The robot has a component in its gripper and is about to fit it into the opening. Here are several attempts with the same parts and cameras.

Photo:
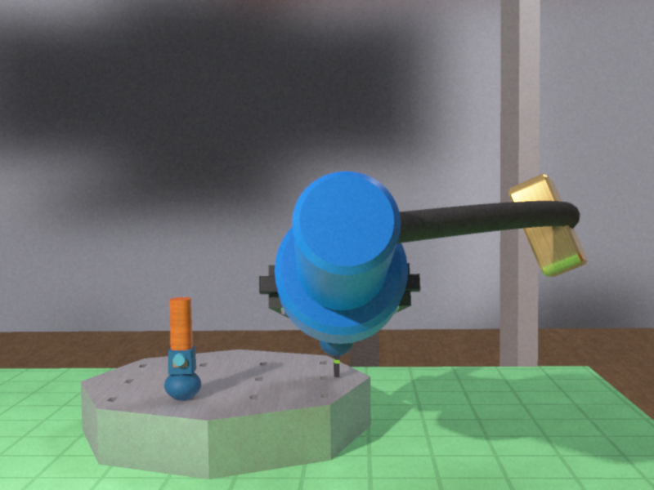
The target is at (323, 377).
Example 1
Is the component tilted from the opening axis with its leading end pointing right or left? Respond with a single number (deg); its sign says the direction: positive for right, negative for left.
-1
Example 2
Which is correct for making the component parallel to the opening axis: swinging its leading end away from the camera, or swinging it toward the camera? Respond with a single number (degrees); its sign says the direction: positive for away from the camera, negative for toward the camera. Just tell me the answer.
0
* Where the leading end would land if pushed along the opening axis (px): (336, 376)
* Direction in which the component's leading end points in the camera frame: [0.00, 1.00, 0.08]

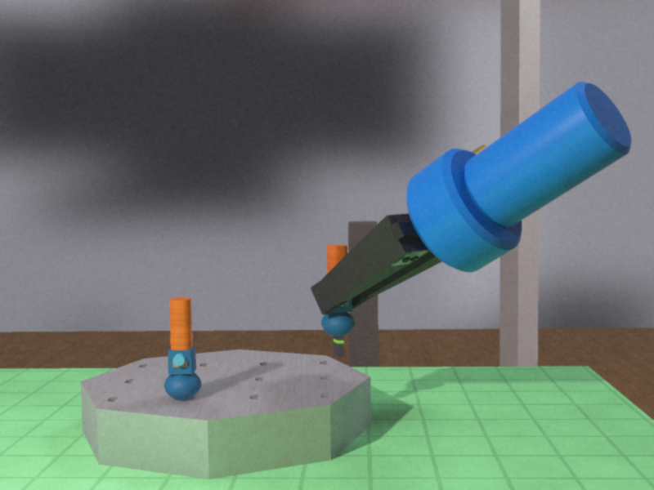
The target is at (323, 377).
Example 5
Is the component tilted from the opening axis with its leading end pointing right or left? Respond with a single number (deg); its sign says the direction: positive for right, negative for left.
0
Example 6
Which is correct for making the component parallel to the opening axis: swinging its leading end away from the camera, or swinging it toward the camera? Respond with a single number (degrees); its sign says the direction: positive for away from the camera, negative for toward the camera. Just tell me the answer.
0
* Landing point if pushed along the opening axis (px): (338, 373)
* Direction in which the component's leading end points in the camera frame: [0.01, 1.00, 0.08]

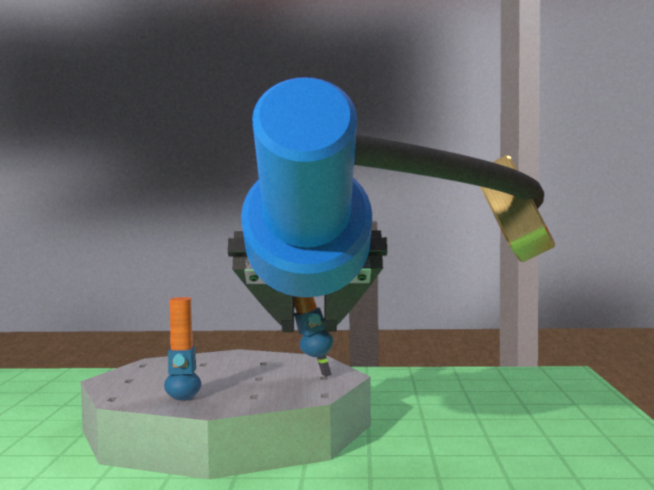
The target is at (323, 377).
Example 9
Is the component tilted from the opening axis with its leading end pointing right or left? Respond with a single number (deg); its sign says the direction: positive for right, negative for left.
16
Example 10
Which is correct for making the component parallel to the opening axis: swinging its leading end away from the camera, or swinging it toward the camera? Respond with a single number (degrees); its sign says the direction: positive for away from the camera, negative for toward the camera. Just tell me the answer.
-2
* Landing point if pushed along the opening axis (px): (326, 377)
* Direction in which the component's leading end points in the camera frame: [0.28, 0.95, 0.12]

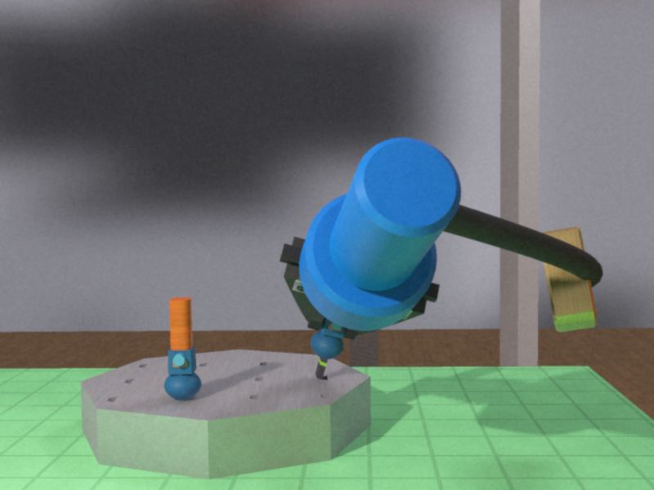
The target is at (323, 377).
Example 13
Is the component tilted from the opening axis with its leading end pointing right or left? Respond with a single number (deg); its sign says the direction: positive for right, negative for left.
-16
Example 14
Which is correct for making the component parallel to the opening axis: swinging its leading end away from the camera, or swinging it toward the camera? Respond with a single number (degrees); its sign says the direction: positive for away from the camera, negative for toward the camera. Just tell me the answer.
-5
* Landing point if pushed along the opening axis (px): (318, 378)
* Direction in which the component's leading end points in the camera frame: [-0.26, 0.95, 0.16]

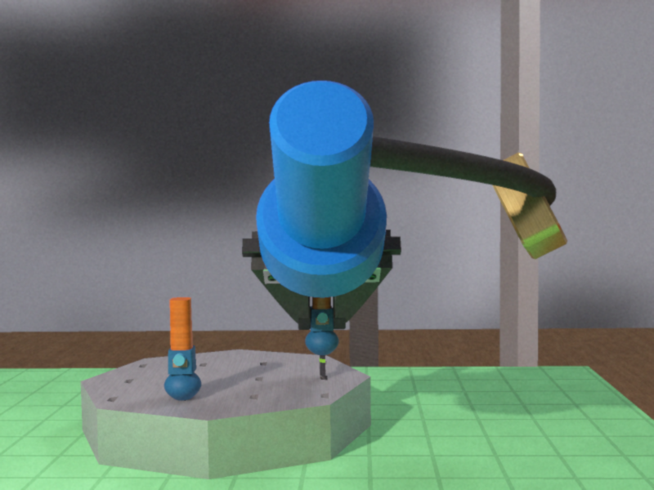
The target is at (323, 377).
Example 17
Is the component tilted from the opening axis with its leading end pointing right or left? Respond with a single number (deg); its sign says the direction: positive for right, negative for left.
0
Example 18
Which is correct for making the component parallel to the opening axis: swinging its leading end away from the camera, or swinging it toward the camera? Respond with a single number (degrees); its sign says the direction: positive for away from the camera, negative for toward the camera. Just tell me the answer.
0
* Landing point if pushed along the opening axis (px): (322, 377)
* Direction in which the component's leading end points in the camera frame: [0.01, 1.00, 0.08]

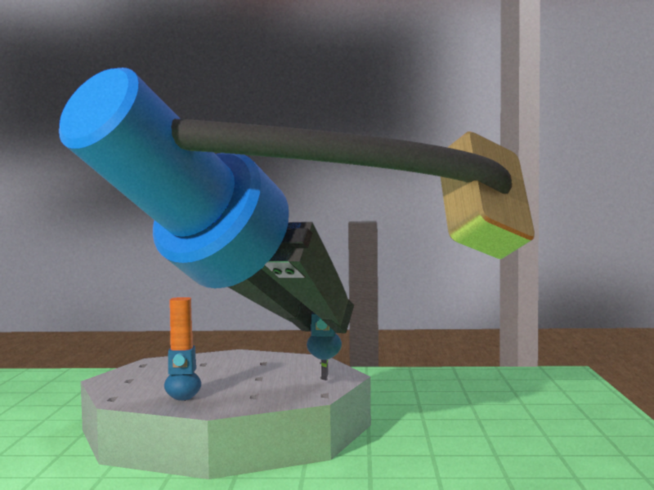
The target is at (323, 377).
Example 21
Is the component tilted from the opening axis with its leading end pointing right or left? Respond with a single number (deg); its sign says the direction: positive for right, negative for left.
0
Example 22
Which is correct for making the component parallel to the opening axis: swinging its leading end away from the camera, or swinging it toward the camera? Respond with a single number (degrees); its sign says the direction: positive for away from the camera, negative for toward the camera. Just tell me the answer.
-9
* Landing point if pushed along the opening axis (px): (324, 383)
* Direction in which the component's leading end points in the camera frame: [0.01, 0.97, 0.24]
